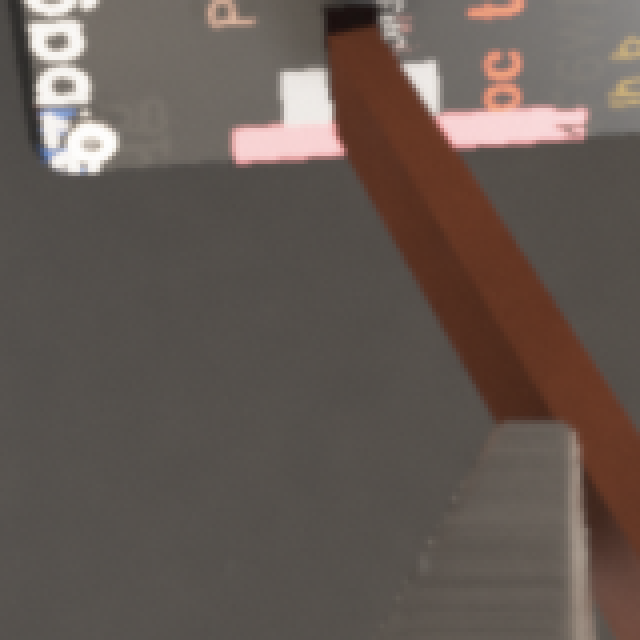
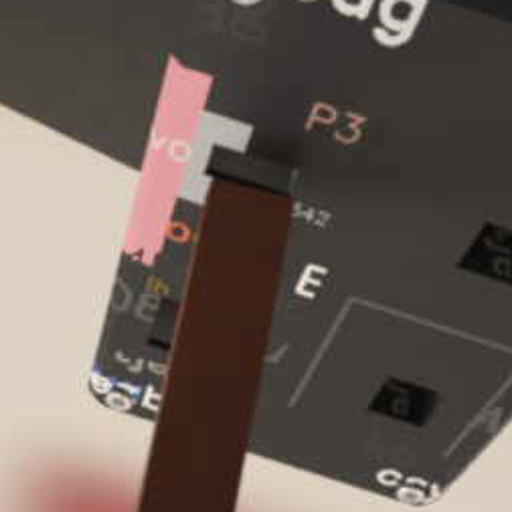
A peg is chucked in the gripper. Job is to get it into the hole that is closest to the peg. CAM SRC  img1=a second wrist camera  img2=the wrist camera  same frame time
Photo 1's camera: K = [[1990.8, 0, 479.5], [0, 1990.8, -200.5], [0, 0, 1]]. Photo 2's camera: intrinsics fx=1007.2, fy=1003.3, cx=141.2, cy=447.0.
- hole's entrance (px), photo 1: (354, 53)
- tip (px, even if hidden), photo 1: (353, 77)
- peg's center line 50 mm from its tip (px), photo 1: (617, 517)
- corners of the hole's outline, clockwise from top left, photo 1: (322, 6), (381, 2), (385, 98), (327, 102)
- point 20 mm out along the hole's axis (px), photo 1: (367, 222)
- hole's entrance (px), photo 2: (250, 173)
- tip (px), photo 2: (249, 195)
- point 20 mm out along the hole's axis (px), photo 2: (214, 298)
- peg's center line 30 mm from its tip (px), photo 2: (198, 444)
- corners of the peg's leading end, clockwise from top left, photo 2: (215, 177), (291, 197), (283, 212), (209, 193)
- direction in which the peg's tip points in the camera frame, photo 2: [0.21, -0.93, 0.29]
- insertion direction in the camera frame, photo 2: [0.24, -0.80, 0.55]
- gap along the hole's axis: 0.0038 m
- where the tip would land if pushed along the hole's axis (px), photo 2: (256, 172)
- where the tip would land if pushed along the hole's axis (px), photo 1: (351, 47)

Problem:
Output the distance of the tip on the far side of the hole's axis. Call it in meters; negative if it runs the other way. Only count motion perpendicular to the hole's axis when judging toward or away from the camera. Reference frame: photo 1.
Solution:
-0.0006

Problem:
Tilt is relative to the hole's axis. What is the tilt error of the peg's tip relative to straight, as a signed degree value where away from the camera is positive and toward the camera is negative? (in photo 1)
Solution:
+4°

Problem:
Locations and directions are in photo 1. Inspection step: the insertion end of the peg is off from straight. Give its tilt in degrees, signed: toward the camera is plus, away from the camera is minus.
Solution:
-4°

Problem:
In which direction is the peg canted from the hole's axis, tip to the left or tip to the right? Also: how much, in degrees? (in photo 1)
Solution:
left, 16°

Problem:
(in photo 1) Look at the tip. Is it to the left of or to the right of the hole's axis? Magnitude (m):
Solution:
left, 0.0002 m
